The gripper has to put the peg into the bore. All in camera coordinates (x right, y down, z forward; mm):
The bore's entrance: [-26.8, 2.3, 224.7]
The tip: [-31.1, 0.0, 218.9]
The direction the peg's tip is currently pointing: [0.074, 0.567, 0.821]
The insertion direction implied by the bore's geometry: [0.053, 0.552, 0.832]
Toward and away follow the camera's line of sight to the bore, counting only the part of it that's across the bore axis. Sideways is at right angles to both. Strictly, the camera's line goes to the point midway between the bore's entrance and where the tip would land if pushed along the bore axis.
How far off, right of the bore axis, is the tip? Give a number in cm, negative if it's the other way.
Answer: -0.42
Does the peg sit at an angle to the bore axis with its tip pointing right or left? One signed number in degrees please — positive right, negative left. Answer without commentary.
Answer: 0.8
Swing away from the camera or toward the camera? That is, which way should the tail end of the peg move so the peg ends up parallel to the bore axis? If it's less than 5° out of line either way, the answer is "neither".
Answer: neither
